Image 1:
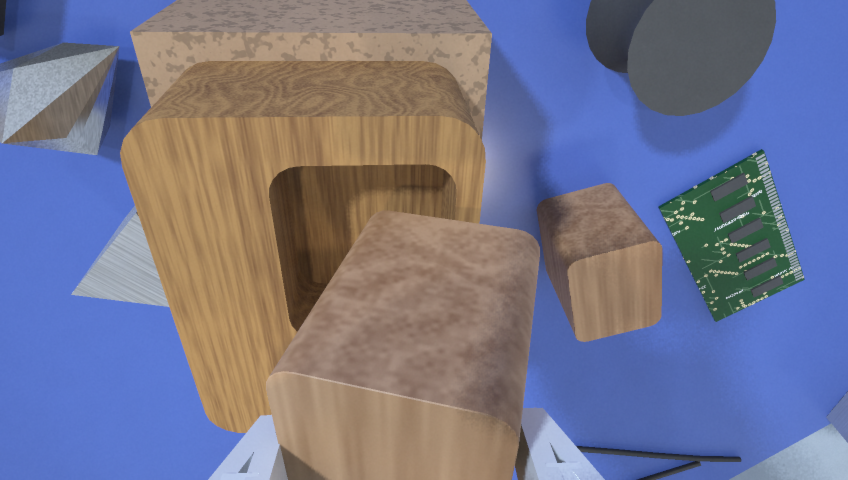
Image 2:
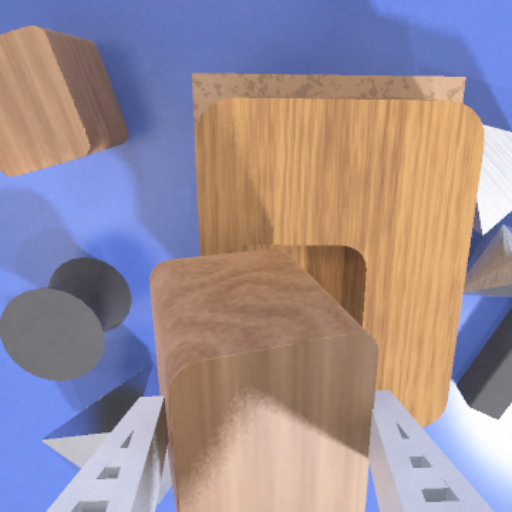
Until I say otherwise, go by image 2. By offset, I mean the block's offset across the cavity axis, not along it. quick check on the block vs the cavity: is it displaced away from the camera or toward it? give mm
toward the camera, 2 mm
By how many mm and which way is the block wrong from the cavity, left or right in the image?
17 mm left
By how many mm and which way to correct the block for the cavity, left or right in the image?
17 mm right
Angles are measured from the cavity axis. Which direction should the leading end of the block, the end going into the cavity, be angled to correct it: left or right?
right
